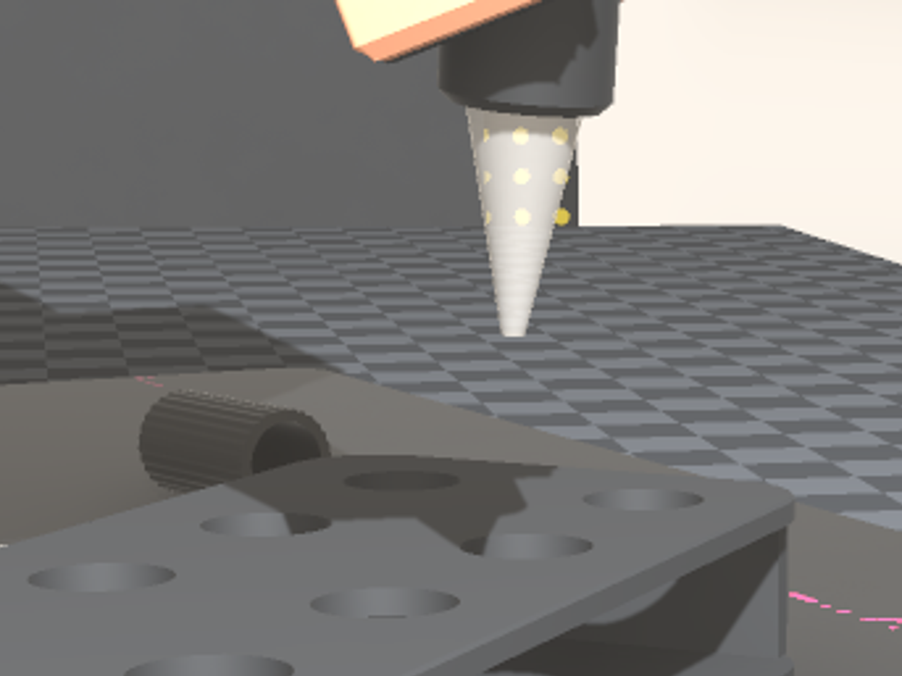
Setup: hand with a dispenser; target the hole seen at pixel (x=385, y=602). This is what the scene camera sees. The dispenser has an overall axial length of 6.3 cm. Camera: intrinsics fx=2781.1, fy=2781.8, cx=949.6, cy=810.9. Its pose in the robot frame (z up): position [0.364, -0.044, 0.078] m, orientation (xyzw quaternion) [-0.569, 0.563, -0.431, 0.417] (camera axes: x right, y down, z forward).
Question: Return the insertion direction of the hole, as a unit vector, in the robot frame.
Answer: [0.00, 0.00, -1.00]

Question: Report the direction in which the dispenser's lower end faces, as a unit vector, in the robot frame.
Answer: [0.07, 0.09, -0.99]

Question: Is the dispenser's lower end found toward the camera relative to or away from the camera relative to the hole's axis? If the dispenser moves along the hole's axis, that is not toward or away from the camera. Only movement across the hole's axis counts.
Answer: Toward

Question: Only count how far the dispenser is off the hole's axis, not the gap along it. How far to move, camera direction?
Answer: 5.4 mm away from the camera.

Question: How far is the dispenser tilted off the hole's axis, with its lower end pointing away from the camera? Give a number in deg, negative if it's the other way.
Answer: +5

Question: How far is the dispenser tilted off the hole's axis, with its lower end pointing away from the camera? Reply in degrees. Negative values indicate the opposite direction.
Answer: +5

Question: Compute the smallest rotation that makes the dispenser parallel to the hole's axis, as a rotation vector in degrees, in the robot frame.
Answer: [-5, 4, 0]

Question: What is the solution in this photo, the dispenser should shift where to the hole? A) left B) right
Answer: A

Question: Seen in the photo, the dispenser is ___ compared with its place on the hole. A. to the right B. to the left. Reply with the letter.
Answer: A

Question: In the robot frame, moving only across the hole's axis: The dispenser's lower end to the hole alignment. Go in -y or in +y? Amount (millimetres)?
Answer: 12.8 mm +y

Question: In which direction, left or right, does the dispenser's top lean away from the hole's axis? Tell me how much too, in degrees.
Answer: 4° right

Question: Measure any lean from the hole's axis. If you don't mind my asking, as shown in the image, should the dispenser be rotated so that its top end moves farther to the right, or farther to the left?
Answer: Its top end should move 4° farther to the left.

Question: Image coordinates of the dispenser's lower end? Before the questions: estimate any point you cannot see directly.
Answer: (512, 334)

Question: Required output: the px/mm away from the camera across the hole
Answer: 2.3

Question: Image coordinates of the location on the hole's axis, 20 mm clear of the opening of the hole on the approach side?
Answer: (377, 385)

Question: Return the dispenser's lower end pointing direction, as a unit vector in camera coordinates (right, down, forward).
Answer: [-0.11, 0.93, 0.35]

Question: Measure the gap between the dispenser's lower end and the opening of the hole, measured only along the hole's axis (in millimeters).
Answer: 25.3

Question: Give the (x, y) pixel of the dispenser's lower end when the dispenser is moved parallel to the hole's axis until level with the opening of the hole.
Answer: (519, 613)
